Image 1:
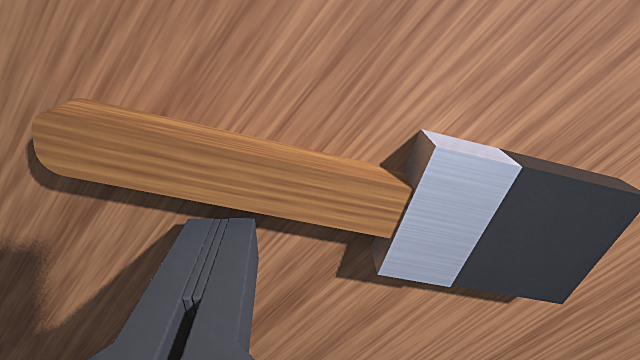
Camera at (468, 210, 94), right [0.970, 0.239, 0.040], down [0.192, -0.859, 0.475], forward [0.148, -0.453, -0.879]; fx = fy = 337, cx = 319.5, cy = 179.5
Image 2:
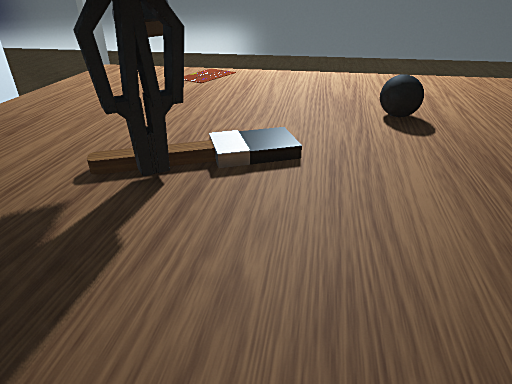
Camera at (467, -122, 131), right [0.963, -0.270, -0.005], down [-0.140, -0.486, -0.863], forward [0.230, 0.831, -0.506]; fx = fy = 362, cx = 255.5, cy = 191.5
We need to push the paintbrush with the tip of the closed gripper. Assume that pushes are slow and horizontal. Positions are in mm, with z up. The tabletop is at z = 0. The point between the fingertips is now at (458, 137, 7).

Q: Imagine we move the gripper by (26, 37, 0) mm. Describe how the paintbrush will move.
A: It slides, and turns clockwise by about 25° (seen from above).
